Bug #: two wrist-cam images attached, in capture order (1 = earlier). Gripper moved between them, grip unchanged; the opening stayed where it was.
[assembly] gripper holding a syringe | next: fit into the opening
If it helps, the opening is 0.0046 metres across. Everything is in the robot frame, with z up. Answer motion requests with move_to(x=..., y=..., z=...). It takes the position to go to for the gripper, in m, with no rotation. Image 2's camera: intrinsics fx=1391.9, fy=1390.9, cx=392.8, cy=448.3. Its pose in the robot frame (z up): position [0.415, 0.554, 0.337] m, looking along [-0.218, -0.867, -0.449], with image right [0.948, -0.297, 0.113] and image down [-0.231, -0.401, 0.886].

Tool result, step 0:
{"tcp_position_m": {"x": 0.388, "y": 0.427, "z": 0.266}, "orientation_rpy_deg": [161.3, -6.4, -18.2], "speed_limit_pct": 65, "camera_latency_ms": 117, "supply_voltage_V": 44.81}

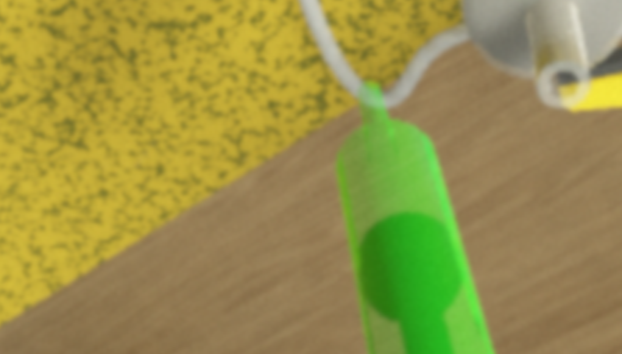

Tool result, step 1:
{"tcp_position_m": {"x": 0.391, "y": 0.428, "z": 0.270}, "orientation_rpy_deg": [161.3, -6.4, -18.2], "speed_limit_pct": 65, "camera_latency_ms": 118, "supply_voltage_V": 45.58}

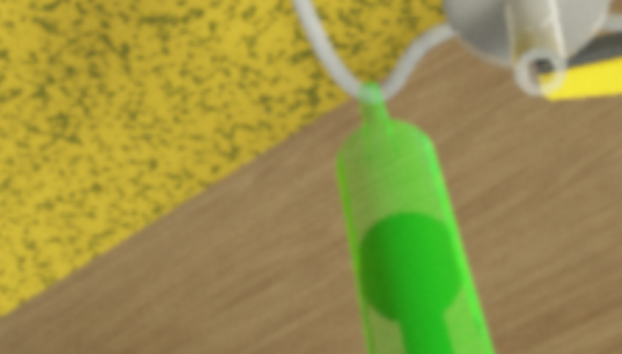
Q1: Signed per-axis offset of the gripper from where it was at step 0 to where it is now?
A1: {"x": 0.003, "y": 0.001, "z": 0.004}

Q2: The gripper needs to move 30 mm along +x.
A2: move_to(x=0.421, y=0.428, z=0.270)
